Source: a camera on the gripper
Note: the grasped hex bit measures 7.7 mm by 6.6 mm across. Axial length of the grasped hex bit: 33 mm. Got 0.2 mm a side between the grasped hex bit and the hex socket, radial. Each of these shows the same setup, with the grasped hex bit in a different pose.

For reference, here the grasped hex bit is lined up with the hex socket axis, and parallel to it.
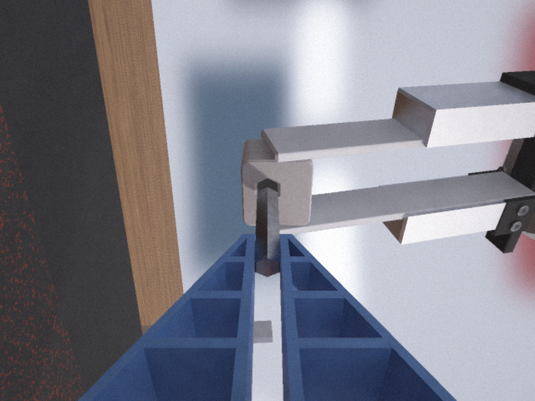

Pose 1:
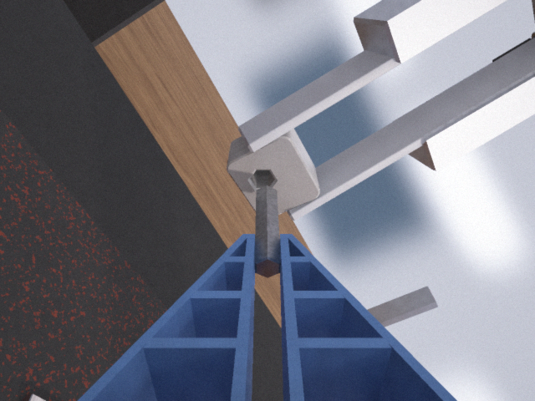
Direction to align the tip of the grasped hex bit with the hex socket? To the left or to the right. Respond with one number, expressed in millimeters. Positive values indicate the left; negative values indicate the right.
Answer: 1.3
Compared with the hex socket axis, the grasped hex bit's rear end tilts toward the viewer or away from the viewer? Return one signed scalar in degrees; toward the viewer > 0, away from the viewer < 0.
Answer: -1
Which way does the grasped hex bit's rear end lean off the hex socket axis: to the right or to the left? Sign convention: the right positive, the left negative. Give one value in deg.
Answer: 0
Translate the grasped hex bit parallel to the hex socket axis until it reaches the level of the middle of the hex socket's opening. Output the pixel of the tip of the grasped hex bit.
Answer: (266, 186)
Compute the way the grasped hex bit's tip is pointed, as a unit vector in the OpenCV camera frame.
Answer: [-0.01, -0.58, 0.81]
